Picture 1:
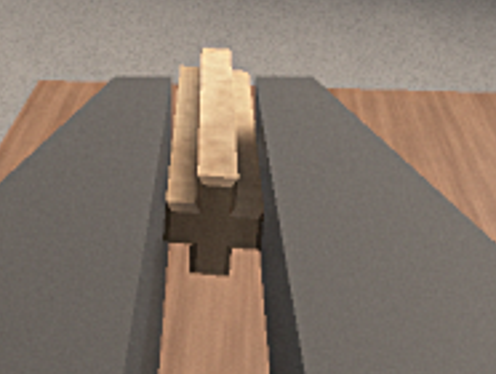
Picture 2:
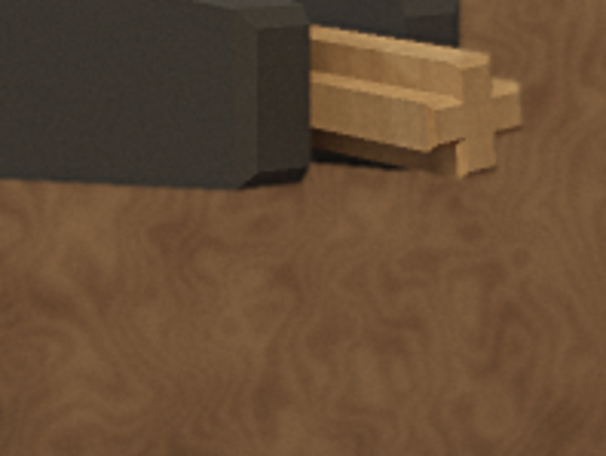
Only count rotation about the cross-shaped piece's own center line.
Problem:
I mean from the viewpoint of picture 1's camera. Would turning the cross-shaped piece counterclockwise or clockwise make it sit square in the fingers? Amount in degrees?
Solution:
5.4° counterclockwise
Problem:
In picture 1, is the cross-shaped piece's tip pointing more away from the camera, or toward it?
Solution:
away
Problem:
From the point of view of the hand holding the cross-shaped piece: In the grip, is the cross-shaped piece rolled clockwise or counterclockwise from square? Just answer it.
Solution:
clockwise
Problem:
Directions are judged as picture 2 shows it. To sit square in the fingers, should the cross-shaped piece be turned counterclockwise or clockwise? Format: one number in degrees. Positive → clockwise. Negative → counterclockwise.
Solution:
5.4
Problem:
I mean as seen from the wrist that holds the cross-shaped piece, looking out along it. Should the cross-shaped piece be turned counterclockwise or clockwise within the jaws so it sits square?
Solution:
counterclockwise
